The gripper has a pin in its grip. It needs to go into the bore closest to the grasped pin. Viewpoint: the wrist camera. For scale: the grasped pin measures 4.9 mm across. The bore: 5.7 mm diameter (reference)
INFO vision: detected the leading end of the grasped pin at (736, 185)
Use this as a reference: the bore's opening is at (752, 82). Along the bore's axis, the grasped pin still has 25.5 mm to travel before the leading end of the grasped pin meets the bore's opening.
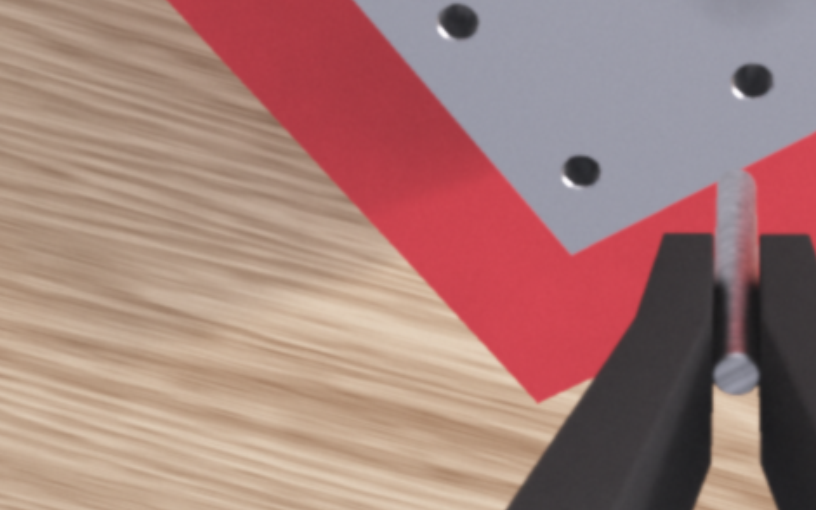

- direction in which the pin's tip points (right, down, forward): [0.06, -0.35, 0.93]
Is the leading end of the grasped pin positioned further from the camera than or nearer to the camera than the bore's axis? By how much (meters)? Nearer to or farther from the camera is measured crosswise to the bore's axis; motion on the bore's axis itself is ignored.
0.000 m
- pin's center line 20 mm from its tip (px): (736, 262)
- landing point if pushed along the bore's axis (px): (738, 82)
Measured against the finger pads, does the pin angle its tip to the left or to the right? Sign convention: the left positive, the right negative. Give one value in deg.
0
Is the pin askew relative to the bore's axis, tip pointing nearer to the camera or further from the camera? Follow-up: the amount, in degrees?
further, 9 degrees
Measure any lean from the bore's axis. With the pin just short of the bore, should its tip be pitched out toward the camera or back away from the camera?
Out toward the camera
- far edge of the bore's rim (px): (752, 98)
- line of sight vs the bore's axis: 31 degrees
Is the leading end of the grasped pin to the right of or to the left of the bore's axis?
left
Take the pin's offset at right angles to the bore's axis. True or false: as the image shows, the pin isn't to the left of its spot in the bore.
False
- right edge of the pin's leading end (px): (755, 186)
